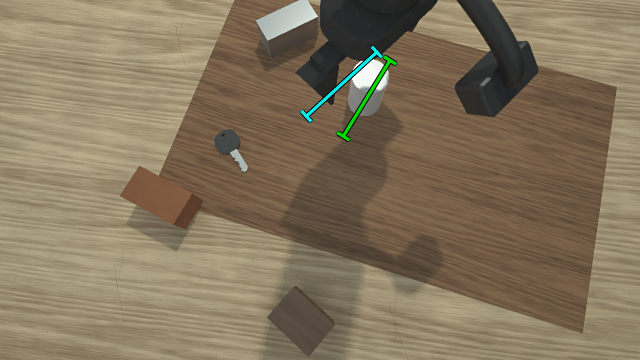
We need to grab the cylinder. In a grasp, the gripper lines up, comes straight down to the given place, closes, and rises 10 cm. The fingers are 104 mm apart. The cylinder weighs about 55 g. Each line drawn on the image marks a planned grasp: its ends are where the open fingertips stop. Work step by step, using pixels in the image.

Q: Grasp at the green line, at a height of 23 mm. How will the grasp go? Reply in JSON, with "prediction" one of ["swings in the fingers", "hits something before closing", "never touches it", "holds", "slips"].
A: Open fingertips: (343, 136) and (390, 60)
Way in: clear.
The fingers overlap it by 34 mm from their tips.
Width at the pads: 36 mm
Once gripped, the pads press on it head-on.
Weight: about 55 g
Center of mass: (367, 89), 4 mm horizontally from the middle of where it's gripped
The pads can hold that.
Answer: {"prediction": "holds"}
